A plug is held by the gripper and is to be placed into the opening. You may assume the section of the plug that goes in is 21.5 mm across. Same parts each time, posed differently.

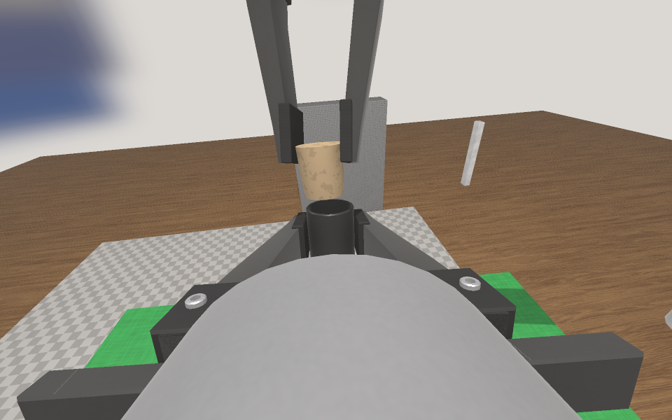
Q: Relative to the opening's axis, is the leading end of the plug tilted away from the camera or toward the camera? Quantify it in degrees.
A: 0°

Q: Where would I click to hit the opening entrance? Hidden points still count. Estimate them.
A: (329, 206)

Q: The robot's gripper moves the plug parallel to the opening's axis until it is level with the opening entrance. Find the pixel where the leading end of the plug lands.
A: (324, 206)

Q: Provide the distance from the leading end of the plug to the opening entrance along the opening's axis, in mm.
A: 6.4 mm

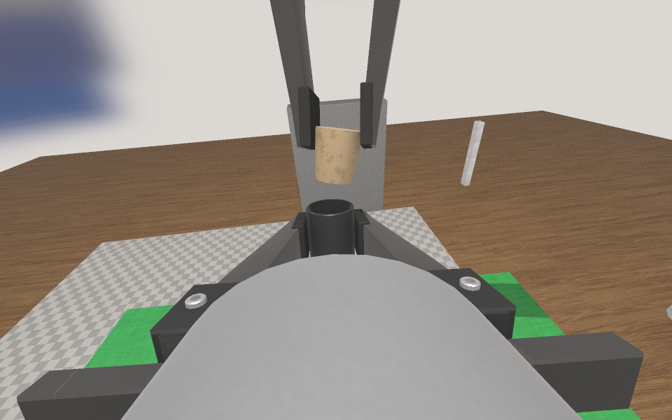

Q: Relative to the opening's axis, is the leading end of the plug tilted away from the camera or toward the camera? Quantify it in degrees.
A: 0°

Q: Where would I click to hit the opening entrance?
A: (329, 206)

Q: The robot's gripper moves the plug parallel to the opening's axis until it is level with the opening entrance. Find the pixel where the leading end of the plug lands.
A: (335, 203)

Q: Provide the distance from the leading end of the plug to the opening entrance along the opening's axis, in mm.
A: 13.1 mm
